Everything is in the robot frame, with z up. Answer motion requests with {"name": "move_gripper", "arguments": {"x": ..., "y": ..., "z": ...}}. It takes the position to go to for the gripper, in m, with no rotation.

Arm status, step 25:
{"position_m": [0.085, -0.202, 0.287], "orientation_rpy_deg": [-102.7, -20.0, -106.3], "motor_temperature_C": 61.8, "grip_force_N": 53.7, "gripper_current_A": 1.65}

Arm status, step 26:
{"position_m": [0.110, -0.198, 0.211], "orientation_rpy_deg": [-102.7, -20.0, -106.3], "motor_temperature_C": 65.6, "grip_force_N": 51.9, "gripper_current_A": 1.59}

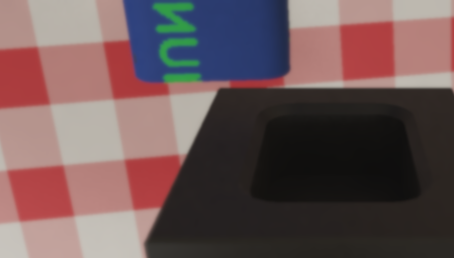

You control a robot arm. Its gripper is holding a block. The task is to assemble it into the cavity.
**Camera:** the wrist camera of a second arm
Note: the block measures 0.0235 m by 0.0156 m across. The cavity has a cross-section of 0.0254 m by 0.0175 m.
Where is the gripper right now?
[0.110, -0.198, 0.211]
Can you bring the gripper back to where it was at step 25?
{"name": "move_gripper", "arguments": {"x": 0.085, "y": -0.202, "z": 0.287}}
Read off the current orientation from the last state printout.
[-102.7, -20.0, -106.3]
